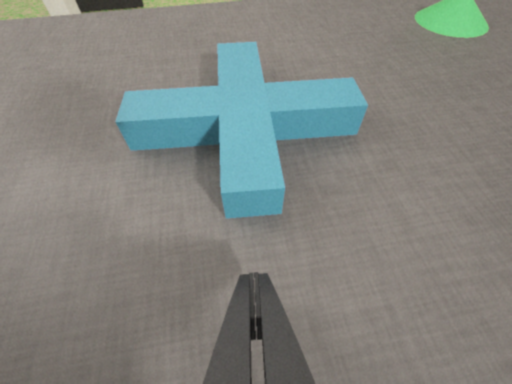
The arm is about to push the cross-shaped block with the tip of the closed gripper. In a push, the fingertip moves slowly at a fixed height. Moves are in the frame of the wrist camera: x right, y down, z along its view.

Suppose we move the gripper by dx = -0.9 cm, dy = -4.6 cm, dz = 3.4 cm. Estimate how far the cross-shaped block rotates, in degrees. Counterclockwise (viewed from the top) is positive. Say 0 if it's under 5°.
0

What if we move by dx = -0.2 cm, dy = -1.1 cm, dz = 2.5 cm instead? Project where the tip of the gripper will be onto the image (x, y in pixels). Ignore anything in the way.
(249, 240)
